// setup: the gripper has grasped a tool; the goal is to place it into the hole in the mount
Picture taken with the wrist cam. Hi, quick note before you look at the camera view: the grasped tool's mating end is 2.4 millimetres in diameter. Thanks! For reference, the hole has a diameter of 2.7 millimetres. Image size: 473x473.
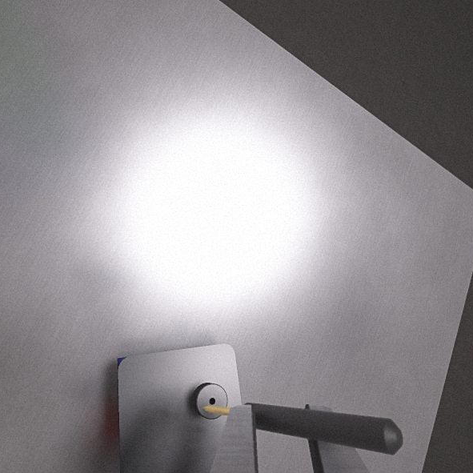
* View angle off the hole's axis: 15°
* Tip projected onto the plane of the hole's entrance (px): (190, 402)
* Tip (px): (202, 407)
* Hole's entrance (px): (212, 401)
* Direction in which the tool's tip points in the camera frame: [-0.69, 0.24, 0.68]
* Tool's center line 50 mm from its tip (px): (333, 427)
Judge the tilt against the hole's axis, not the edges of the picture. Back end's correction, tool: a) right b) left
b
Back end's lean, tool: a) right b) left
a
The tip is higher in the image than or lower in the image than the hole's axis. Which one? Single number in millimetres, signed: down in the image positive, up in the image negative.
0
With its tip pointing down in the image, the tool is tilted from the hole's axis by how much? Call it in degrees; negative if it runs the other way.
-1
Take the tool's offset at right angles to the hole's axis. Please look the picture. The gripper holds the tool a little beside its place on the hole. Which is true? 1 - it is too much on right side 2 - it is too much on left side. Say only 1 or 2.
2
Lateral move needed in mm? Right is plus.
9 mm
